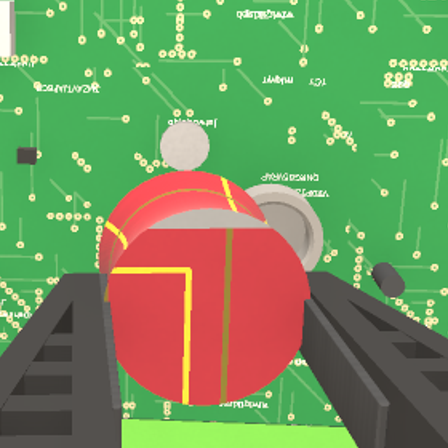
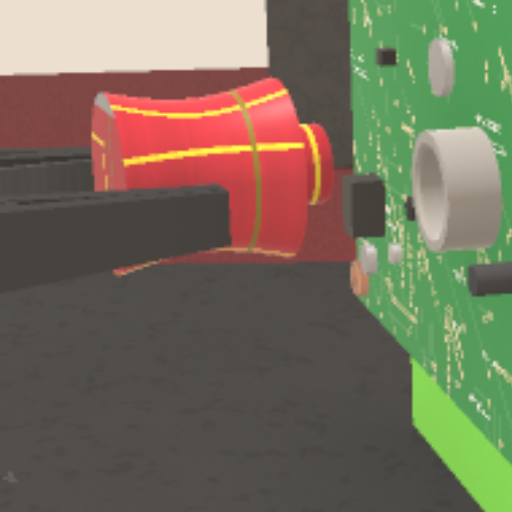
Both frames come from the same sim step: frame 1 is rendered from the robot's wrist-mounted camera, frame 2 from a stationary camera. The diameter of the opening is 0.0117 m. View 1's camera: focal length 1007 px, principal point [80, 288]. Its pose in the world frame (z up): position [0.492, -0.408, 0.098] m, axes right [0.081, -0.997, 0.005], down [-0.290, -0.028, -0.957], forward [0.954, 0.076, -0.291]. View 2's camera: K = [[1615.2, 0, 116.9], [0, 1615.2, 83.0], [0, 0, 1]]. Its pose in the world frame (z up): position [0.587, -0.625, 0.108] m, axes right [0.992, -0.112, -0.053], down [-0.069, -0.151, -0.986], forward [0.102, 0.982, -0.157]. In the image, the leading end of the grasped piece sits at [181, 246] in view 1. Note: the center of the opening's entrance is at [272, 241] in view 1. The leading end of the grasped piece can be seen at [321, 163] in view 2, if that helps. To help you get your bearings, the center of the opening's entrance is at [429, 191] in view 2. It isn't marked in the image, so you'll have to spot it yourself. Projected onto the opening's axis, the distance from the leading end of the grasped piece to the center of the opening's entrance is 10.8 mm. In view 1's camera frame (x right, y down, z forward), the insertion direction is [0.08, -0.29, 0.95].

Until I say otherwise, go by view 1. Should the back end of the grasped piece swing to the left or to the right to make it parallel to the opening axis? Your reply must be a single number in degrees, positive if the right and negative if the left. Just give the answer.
-5
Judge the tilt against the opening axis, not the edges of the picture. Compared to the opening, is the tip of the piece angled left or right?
Left.
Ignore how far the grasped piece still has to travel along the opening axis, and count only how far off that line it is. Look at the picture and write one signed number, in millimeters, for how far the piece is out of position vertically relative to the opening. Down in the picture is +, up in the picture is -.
-1.7 mm
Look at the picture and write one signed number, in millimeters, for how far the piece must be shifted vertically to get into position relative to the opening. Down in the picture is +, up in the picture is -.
+1.7 mm
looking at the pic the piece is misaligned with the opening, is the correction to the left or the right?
to the right
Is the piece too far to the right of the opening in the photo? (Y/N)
N
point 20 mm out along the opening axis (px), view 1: [287, 277]
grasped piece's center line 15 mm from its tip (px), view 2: [215, 173]
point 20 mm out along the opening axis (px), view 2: [278, 203]
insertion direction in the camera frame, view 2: [0.99, -0.07, 0.10]
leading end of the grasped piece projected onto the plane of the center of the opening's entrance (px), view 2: [397, 157]
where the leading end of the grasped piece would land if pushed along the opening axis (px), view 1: [180, 229]
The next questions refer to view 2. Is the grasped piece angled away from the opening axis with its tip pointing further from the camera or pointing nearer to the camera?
further
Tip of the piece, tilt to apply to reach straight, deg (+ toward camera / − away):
5°
